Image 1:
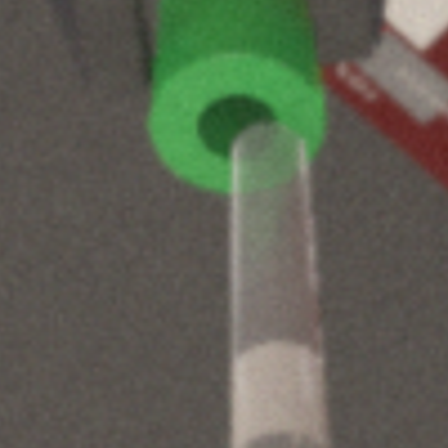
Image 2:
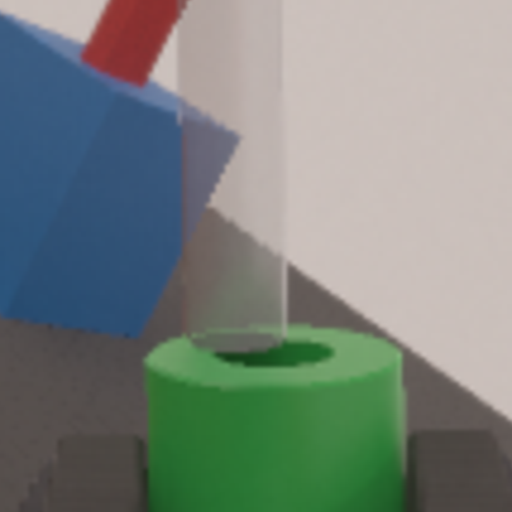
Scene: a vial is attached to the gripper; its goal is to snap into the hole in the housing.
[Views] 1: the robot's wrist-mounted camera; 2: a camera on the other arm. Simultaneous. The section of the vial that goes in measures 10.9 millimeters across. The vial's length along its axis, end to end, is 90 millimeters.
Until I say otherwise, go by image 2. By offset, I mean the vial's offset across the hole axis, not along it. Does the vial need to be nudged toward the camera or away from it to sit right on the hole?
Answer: Toward it
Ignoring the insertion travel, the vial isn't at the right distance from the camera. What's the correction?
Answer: Bring it closer to the camera.
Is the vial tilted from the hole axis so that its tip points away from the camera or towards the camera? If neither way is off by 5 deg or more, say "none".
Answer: none
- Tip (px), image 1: (268, 148)
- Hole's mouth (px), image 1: (237, 127)
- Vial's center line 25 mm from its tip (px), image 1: (273, 263)
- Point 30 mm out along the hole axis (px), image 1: (239, 267)
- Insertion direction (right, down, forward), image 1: [0.00, -0.64, 0.77]
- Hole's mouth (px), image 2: (274, 352)
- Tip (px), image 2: (235, 341)
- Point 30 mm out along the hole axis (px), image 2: (269, 54)
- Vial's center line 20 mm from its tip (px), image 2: (232, 148)
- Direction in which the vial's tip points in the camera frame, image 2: [0.02, 1.00, -0.02]
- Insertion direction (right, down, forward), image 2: [0.02, 1.00, -0.02]
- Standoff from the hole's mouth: 0.2 mm
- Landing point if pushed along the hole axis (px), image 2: (235, 342)
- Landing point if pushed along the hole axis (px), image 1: (268, 148)
